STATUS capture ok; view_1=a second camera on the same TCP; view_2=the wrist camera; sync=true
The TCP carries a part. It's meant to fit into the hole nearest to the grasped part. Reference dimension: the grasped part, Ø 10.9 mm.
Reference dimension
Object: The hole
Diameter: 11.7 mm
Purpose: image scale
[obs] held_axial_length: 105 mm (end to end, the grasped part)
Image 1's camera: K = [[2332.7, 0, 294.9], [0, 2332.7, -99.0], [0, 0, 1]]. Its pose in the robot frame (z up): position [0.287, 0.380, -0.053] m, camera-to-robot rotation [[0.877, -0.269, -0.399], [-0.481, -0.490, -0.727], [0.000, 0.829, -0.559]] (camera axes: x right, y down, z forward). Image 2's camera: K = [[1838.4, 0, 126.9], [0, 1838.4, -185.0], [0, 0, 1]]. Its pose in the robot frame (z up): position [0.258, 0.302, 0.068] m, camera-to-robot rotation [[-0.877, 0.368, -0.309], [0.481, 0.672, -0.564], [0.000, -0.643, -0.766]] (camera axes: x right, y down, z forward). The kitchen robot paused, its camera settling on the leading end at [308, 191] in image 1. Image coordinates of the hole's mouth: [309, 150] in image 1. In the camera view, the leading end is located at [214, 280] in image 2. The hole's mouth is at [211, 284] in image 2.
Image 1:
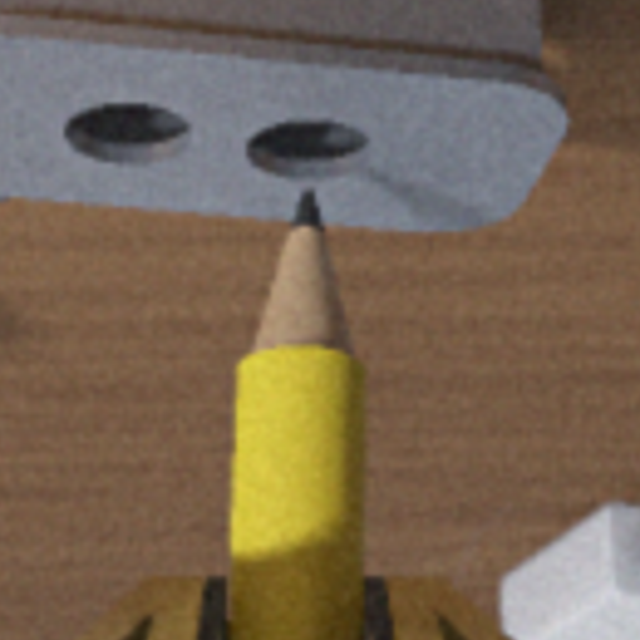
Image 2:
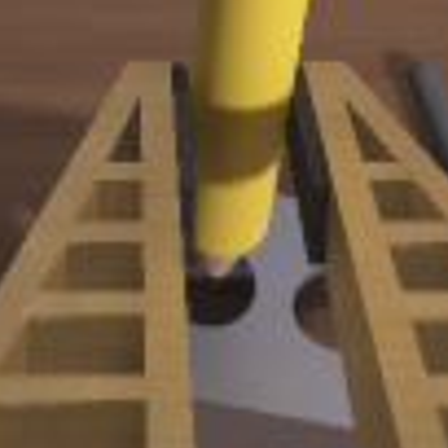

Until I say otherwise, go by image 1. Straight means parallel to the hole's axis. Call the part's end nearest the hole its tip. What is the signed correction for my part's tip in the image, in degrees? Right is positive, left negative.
-2°
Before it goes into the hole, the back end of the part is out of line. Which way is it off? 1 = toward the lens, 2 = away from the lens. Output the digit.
2
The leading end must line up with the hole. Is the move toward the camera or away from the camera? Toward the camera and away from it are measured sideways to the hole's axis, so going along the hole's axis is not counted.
away
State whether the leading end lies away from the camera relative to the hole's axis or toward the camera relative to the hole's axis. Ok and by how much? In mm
toward, 2.0 mm
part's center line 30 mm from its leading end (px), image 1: [298, 526]
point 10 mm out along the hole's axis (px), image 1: [310, 251]
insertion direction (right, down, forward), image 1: [0.00, -0.83, 0.56]
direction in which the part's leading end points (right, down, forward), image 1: [0.03, -0.84, 0.54]
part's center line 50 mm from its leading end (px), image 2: [244, 56]
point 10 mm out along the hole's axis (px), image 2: [213, 248]
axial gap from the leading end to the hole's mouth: 5.1 mm
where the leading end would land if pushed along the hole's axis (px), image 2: [212, 298]
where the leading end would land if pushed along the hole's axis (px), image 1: [308, 140]
